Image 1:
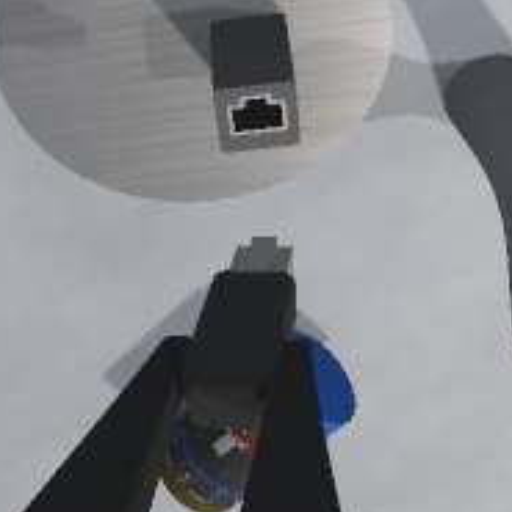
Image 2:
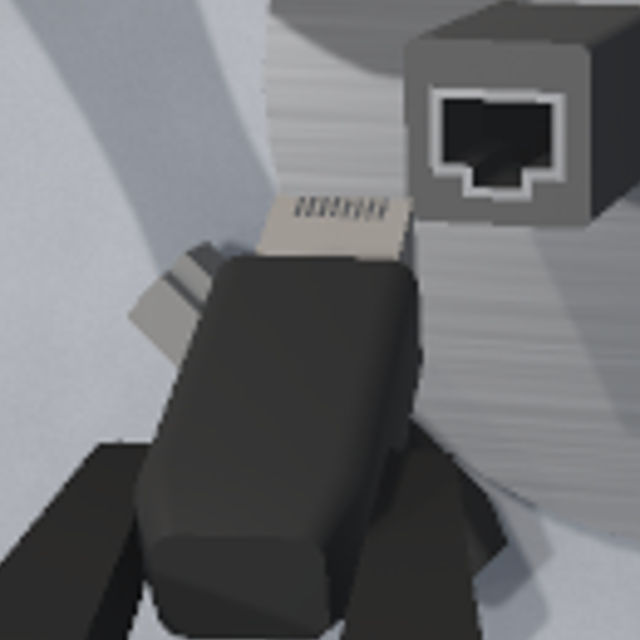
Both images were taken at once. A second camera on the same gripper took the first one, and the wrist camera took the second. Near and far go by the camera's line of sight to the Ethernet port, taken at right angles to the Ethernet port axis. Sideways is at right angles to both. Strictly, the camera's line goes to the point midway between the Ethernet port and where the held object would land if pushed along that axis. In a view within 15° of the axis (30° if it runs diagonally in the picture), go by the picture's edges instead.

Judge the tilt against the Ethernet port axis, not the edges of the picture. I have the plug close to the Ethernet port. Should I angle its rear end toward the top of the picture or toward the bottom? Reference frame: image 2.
Top
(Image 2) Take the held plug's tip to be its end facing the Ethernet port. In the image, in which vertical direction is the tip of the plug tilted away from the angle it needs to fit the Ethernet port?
Up
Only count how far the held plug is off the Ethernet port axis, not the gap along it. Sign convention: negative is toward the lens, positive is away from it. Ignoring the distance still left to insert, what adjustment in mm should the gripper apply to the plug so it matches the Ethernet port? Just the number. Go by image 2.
1.1
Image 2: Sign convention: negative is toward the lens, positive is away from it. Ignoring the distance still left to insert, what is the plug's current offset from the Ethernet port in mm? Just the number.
-1.1
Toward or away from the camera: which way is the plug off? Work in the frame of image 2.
Toward the camera
